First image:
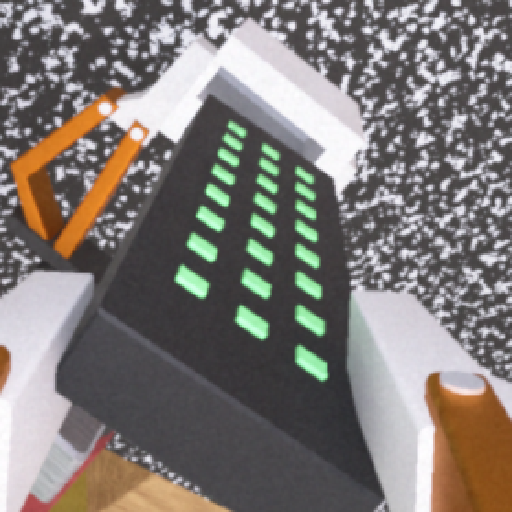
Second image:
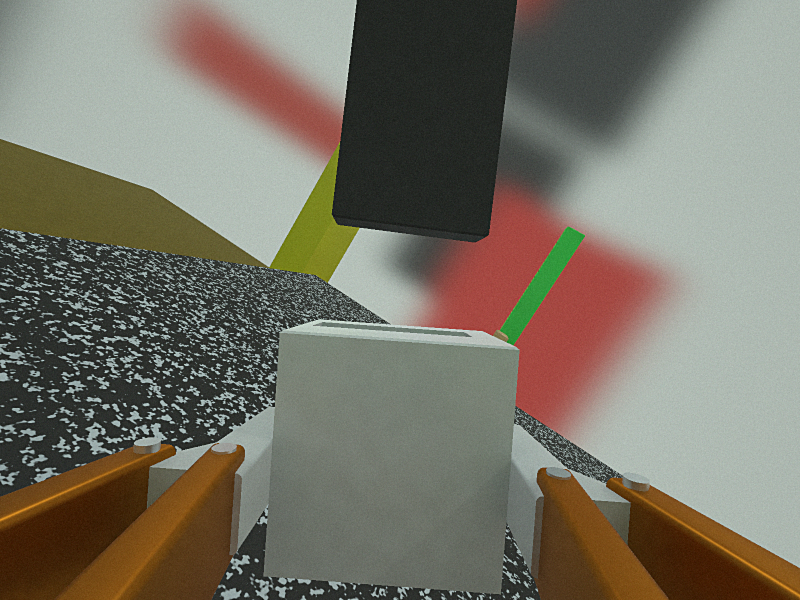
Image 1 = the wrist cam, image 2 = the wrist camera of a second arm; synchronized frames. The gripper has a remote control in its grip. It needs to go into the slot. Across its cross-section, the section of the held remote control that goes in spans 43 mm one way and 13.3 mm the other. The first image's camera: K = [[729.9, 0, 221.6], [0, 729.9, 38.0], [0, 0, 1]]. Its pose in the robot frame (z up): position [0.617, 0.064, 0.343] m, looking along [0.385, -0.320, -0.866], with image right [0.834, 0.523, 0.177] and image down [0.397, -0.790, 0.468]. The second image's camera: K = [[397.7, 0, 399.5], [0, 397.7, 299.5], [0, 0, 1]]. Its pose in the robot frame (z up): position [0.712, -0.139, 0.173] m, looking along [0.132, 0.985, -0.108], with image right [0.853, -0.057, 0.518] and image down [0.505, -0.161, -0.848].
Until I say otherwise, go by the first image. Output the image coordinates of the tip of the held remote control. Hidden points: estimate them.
(258, 153)

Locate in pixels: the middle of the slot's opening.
(260, 123)

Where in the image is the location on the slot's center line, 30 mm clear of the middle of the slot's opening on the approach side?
(251, 148)

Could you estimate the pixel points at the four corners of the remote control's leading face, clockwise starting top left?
(210, 95), (331, 177), (306, 210), (186, 128)

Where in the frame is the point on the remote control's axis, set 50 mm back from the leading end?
(247, 222)

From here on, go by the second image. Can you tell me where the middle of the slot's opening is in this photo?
(393, 329)

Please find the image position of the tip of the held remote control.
(408, 230)

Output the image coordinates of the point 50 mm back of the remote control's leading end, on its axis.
(429, 56)

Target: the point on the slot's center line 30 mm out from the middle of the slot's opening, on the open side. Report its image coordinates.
(400, 225)

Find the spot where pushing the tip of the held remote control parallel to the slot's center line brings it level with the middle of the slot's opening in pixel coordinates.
(401, 329)

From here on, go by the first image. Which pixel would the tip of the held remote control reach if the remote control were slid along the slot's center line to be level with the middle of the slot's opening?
(266, 128)

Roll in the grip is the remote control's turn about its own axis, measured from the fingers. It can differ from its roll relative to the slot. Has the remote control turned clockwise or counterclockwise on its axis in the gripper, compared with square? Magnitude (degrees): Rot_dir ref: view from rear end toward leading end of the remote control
clockwise, 31 degrees

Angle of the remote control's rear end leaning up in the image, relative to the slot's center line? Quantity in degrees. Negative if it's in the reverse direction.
-1

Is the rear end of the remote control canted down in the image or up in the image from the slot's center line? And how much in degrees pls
down, 1 degree

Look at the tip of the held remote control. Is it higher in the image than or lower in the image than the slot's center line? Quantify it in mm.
lower, 1.6 mm

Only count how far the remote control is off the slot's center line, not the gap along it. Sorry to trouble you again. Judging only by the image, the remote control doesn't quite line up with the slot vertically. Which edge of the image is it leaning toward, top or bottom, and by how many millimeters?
Bottom, 1.6 mm

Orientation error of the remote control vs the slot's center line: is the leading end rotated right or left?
left

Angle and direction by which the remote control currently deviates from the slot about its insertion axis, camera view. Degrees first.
4° counterclockwise

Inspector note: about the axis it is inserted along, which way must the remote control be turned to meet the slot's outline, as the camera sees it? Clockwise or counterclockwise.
clockwise
